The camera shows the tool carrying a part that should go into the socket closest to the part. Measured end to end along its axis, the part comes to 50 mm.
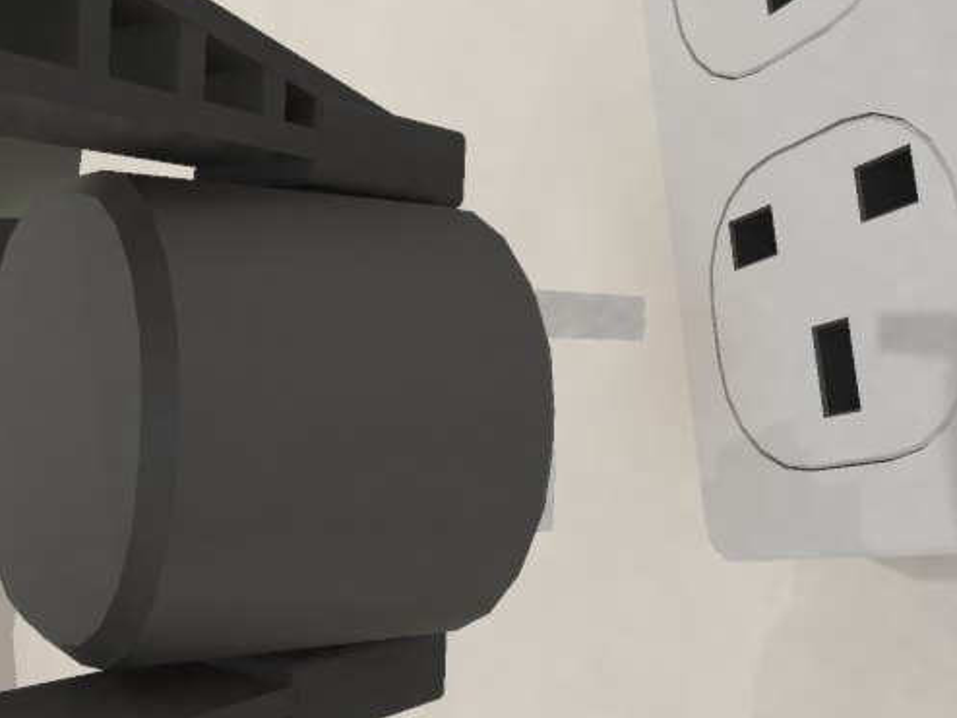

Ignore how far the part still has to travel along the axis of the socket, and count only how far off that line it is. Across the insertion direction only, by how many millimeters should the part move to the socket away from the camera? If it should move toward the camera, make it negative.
-4.6 mm
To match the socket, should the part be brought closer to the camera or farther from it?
Closer
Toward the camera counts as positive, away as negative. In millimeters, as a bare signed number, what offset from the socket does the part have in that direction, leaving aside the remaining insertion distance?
-4.6
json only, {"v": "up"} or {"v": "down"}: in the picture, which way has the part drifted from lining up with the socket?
{"v": "down"}
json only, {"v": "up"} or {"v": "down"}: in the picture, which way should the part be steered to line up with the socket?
{"v": "up"}
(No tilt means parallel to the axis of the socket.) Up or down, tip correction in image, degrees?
Up 3°
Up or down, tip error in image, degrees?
Down 3°
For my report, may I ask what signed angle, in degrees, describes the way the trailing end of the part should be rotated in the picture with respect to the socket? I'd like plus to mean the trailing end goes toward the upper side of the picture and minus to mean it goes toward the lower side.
-3°
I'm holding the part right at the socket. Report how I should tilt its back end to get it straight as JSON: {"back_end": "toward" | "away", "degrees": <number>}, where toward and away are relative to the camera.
{"back_end": "away", "degrees": 10}
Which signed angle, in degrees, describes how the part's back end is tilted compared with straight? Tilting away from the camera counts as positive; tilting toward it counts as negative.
-10°
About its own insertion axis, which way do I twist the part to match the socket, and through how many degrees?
Counterclockwise, through 11 degrees.
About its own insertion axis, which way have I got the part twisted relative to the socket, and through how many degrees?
Clockwise, through 11 degrees.
